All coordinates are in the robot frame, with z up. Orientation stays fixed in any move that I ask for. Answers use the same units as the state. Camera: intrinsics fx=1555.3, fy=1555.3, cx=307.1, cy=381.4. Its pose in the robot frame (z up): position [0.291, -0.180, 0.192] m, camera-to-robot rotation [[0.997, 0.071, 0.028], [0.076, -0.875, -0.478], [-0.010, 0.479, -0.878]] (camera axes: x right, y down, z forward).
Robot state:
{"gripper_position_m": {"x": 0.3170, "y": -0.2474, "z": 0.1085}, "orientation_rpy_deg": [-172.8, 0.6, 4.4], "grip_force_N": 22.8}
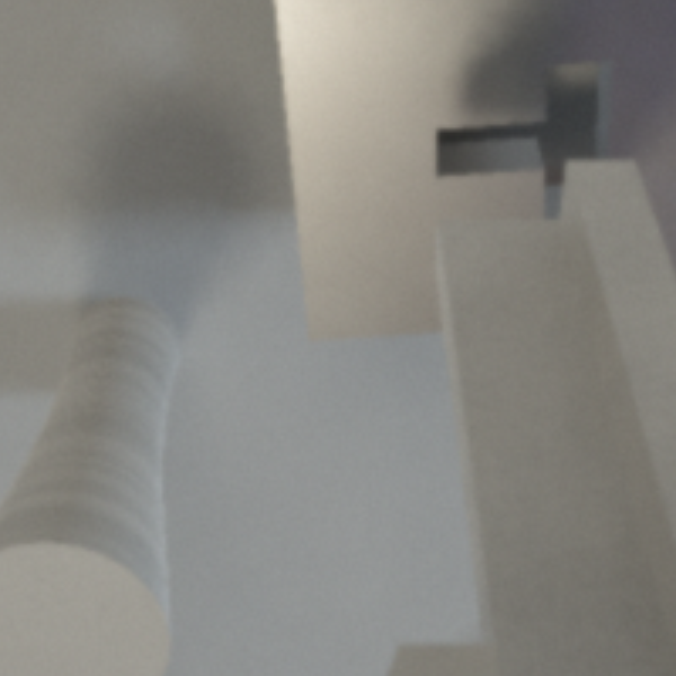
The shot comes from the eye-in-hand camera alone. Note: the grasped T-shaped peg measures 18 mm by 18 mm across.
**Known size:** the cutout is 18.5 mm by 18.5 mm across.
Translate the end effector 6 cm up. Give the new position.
{"x": 0.3170, "y": -0.2474, "z": 0.1685}

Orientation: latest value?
[-172.8, 0.6, 4.4]
